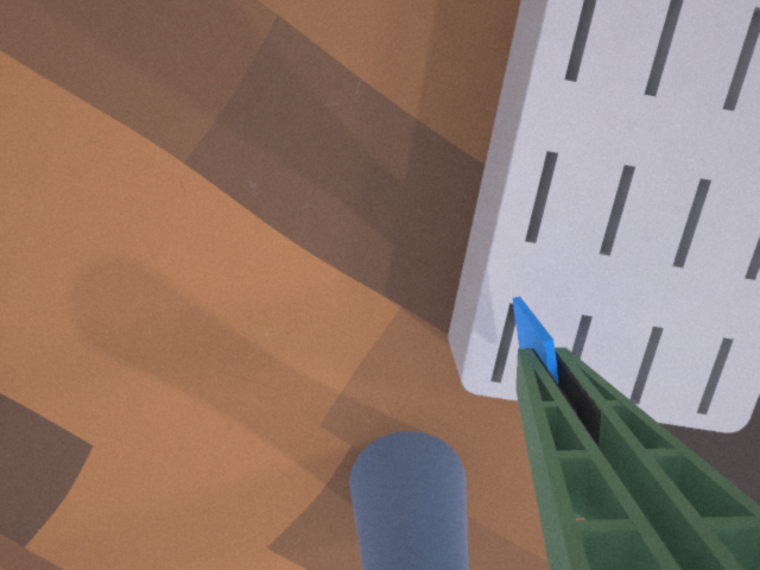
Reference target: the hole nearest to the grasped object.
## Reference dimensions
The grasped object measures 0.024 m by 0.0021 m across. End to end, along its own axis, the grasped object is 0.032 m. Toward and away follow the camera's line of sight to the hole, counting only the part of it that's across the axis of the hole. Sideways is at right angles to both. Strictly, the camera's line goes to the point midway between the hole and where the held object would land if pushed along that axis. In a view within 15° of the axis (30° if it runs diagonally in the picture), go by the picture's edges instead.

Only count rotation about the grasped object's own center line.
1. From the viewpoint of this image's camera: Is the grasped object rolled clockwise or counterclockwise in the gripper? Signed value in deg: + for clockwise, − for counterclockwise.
-10

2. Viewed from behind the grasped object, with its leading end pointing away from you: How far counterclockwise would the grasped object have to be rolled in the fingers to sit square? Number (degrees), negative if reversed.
-10

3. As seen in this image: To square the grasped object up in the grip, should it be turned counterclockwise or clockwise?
clockwise
